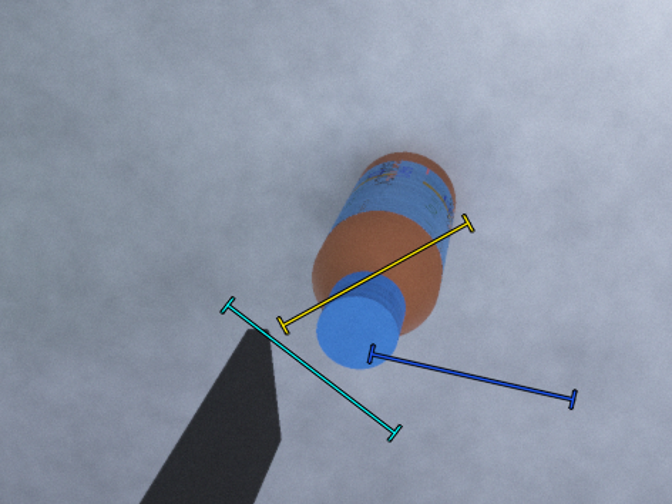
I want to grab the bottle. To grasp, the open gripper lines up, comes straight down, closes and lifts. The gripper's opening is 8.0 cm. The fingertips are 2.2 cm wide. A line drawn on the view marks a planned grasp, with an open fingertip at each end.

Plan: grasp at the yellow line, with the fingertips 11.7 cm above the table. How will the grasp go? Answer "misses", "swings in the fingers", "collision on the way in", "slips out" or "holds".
holds
